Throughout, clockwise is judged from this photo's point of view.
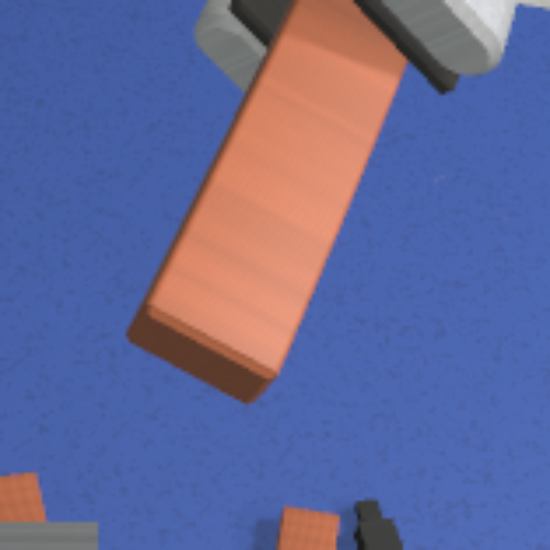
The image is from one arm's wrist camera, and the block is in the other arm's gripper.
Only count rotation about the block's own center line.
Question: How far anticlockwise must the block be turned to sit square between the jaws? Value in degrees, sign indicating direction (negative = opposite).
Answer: -25
